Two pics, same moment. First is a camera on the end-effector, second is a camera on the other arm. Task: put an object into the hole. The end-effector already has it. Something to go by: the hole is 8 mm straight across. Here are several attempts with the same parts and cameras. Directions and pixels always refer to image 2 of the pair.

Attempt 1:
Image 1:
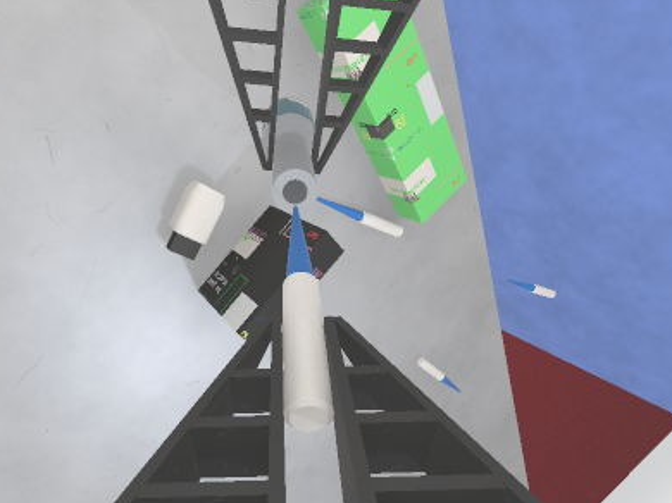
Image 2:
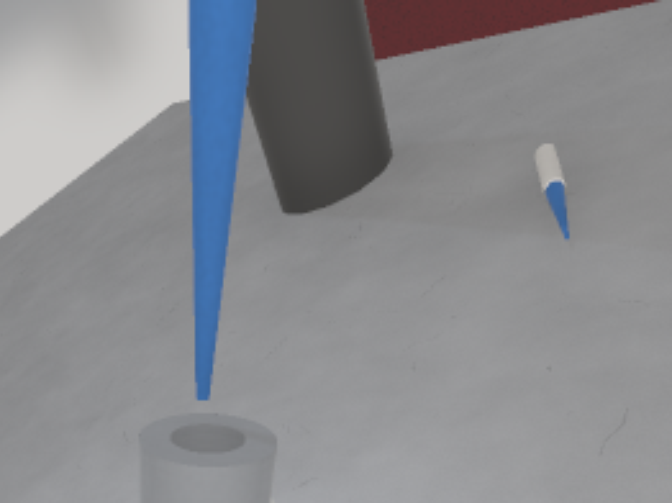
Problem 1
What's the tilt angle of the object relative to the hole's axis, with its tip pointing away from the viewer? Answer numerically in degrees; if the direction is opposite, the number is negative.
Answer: -1.5
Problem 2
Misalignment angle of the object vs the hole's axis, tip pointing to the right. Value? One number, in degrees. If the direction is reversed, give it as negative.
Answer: -0.4
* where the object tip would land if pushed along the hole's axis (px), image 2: [201, 422]

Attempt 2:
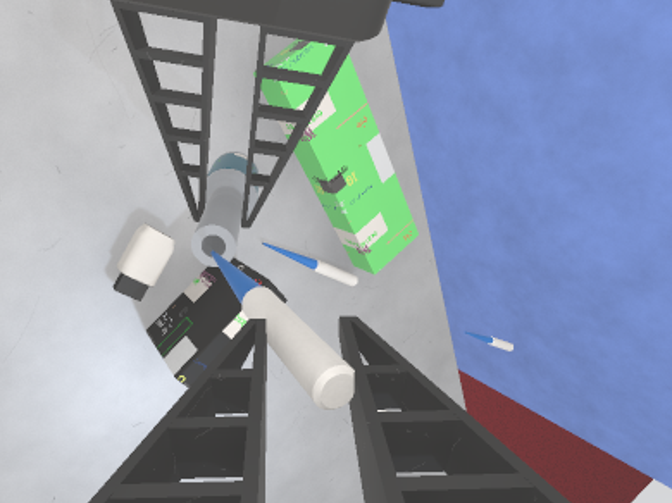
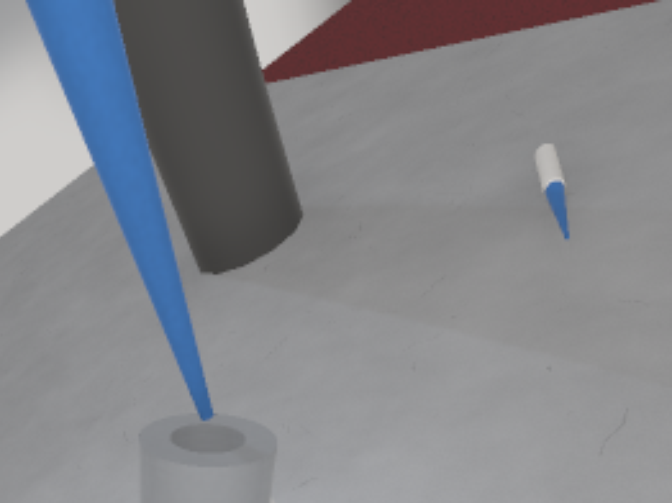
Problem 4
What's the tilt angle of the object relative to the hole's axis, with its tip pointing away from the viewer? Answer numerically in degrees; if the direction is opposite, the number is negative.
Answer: 10.7
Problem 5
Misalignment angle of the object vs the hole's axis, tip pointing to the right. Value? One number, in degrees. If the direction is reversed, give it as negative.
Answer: 18.9
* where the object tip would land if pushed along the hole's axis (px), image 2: [206, 432]
